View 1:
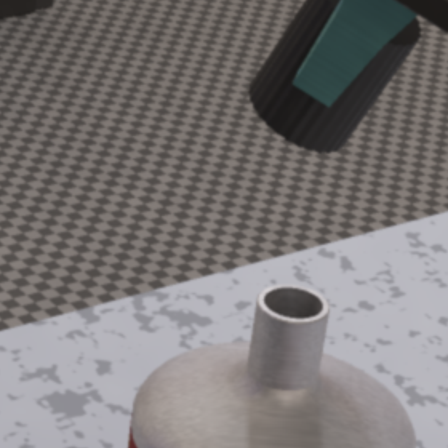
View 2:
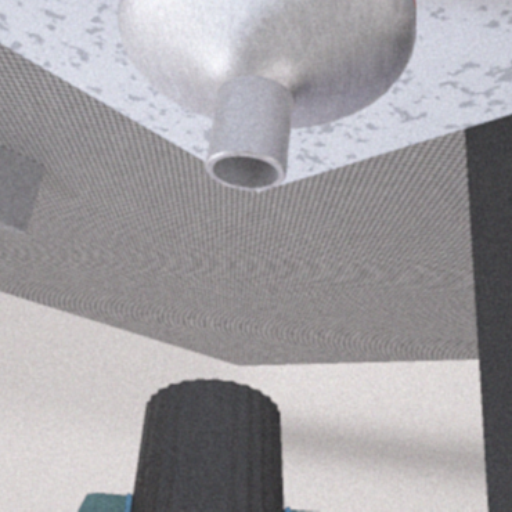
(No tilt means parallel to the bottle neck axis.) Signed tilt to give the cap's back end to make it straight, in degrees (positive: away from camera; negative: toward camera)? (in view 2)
+23°
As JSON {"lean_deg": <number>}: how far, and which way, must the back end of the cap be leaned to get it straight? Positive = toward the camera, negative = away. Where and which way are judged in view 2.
{"lean_deg": -23}
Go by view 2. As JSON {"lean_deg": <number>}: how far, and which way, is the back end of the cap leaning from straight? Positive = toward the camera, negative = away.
{"lean_deg": 23}
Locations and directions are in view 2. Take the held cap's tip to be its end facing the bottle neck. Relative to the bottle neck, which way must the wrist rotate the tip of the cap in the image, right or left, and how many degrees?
Right, 4 degrees
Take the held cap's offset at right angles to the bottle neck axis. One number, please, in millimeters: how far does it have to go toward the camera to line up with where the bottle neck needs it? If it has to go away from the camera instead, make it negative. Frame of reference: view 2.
+5.4 mm
